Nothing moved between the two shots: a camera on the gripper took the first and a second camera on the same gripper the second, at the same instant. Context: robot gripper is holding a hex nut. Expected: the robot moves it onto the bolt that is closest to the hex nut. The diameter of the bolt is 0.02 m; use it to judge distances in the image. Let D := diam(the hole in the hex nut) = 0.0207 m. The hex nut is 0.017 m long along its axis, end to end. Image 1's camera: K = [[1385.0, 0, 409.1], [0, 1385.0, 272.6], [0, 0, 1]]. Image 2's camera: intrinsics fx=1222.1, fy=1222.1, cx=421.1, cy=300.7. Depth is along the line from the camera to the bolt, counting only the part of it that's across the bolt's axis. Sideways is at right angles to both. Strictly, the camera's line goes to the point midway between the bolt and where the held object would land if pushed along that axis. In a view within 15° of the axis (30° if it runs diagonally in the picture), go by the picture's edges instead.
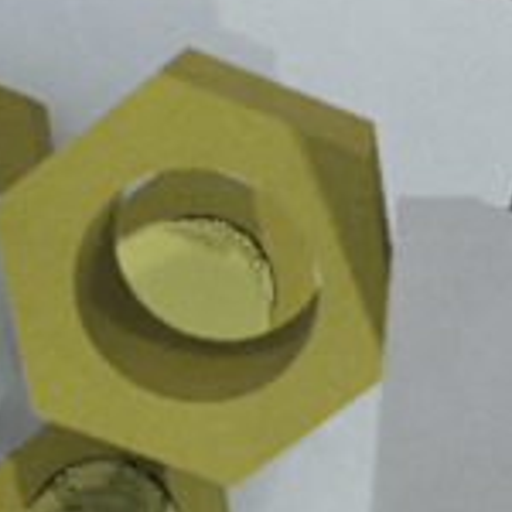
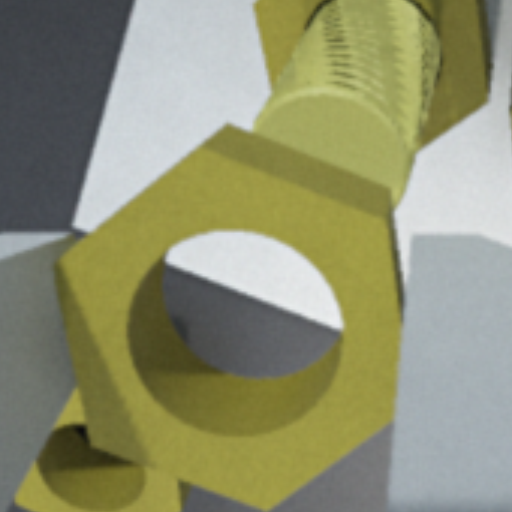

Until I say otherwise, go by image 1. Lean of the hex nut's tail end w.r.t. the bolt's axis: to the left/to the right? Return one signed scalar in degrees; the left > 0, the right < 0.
5

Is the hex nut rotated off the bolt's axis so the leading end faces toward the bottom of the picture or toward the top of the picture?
Up

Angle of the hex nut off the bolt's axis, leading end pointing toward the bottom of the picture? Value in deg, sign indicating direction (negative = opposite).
-14

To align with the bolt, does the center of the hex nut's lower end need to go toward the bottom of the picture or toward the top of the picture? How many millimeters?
8 mm down

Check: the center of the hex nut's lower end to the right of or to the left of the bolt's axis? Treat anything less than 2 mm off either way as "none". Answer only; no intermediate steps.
Right

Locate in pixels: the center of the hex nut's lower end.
[222, 237]

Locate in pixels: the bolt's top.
[176, 311]

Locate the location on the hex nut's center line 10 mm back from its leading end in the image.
[208, 266]

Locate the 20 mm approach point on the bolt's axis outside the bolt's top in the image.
[160, 326]

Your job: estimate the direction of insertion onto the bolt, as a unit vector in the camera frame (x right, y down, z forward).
[-0.09, -0.04, 0.99]

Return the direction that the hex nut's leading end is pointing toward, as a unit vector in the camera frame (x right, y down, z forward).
[0.00, -0.28, 0.96]

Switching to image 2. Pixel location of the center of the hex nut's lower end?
[257, 289]

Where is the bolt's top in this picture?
[326, 168]

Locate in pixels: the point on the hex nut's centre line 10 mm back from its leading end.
[244, 315]

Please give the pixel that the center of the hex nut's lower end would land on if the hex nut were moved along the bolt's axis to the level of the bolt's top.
[283, 229]

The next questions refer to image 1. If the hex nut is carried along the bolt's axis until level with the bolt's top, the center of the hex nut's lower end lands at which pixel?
[228, 235]

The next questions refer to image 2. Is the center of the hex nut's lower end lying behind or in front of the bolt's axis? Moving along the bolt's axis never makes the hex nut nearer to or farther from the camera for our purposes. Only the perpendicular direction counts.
Behind
